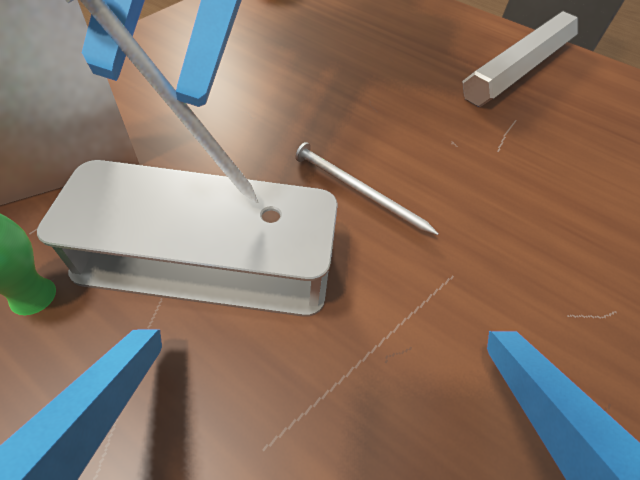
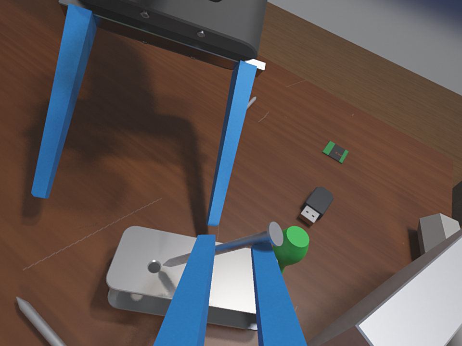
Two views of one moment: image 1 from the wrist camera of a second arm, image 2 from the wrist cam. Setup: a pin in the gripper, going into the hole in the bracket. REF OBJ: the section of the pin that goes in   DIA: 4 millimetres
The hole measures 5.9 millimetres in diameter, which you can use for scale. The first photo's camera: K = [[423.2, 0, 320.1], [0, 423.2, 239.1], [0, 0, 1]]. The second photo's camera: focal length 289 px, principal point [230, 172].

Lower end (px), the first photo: [257, 202]
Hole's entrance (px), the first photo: [270, 214]
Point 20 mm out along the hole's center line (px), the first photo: [268, 168]
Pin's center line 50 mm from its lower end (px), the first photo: [137, 55]
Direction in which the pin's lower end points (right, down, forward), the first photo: [0.49, 0.65, 0.58]
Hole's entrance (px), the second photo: [154, 266]
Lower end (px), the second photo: [163, 265]
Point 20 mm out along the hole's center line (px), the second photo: [157, 246]
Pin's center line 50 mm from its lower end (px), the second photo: [241, 243]
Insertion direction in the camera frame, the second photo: [-0.26, 0.68, 0.69]
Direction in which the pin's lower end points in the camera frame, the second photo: [-0.74, 0.35, 0.57]
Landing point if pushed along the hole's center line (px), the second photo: [162, 268]
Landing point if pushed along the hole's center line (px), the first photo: [258, 211]
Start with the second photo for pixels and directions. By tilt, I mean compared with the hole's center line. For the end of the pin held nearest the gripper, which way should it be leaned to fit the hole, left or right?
left
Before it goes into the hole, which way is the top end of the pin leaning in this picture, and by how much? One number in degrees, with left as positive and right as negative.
-33°
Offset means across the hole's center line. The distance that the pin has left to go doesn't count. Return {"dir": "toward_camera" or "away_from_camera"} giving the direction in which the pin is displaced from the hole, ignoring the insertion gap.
{"dir": "toward_camera"}
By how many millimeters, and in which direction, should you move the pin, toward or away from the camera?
0.7 mm away from the camera
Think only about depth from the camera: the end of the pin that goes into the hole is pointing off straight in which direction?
Away from the camera
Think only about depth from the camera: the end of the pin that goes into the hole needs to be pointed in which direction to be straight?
Toward the camera
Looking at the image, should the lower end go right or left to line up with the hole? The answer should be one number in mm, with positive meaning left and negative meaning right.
4.0
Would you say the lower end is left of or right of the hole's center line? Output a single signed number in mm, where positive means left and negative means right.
-4.0
